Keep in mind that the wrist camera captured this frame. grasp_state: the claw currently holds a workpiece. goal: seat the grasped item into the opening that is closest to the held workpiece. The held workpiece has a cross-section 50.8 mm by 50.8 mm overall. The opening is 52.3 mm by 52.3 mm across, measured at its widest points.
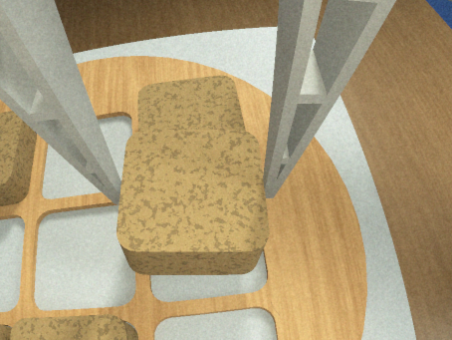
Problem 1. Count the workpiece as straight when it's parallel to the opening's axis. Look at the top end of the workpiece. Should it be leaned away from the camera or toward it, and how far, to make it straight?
Toward the camera, 2 degrees
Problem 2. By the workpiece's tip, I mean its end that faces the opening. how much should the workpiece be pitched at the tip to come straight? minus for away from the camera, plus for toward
-2°
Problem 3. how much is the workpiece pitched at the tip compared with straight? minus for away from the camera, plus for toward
+2°
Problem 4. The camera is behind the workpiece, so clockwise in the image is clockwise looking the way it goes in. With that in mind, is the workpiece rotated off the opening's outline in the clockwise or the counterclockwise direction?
It's rotated off in the clockwise direction.
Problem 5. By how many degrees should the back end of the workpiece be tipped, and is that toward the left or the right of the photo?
5°, toward the left.
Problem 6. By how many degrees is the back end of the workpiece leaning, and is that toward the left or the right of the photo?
5°, toward the right.
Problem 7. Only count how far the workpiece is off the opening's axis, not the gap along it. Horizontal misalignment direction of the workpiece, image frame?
left
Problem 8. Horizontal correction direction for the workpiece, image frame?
right
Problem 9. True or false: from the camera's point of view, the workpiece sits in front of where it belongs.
False
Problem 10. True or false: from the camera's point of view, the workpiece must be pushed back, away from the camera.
False
